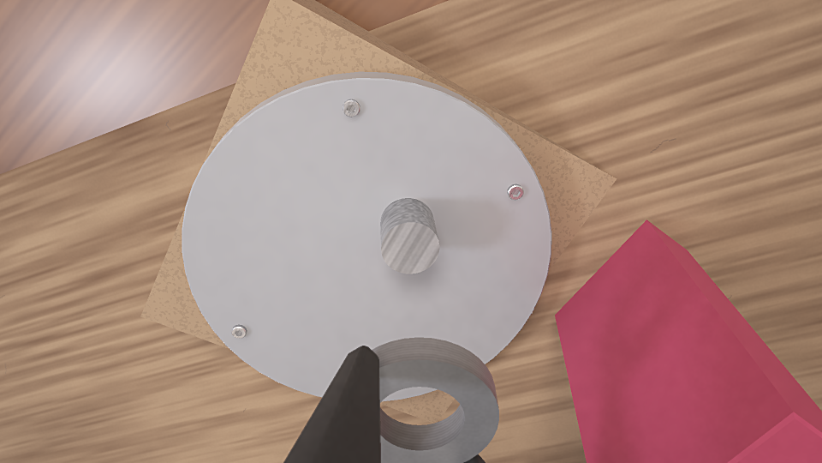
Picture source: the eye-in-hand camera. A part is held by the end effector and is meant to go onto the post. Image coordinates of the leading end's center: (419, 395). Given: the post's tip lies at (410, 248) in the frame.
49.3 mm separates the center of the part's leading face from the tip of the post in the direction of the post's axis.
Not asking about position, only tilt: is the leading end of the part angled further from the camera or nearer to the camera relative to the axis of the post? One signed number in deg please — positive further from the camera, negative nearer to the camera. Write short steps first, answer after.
Leading end at (419, 395)
10 mm back along its center line: (419, 435)
If it were straight, that would be at (423, 433)
The difference has a component of 1.8 px further from the camera
At about 3.94 px/mm, that's 1.8 / 3.94 = 0.5 mm
Its tail end leans asin(0.5 / 10) = 3° that way, so its leading end points nearer to the camera
Answer: -3
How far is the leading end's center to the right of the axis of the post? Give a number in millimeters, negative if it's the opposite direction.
-1.9
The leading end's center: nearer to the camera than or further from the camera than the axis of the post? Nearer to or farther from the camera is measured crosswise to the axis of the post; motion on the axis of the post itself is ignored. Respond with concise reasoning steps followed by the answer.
Leading end at (419, 395), post at (410, 248)
Gap along the axis ≈ 49.3 mm
Pushed straight on, it lands at (406, 269)
Its miss has a component of 20.2 px further from the camera
Scale that way ≈ 3.16 px/mm
Offset = 20.2 / 3.16 = 6.4 mm
Answer: further
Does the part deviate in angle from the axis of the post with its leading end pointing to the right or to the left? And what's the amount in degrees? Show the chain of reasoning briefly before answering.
Leading end at (419, 395)
10 mm back along its center line: (419, 435)
If it were straight, that would be at (423, 433)
The difference has a component of 3.8 px to the left
At about 5.4 px/mm, that's 3.8 / 5.4 = 0.7 mm
Its tail end leans asin(0.7 / 10) = 4° that way, so its leading end points to the right
Answer: right, 4°
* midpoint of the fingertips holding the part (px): (420, 409)
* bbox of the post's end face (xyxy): [381, 222, 439, 273]
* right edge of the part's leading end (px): (495, 390)
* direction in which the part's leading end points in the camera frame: [0.00, -0.50, 0.87]
